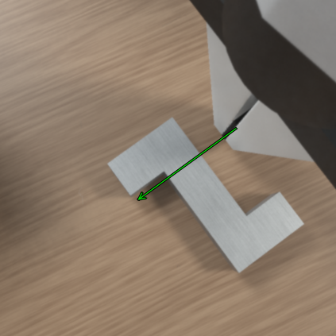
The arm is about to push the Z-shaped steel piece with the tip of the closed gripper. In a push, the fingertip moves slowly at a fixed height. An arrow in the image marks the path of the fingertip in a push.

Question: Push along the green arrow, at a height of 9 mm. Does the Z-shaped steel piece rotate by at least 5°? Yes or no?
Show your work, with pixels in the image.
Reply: The push goes from (236, 128) to (138, 199).
In the image, it goes mostly left.
The center of mass is at (203, 194).
The push's line passes above the center of mass.
Pushing left, above the center of mass, turns it counterclockwise.
Answer: Yes
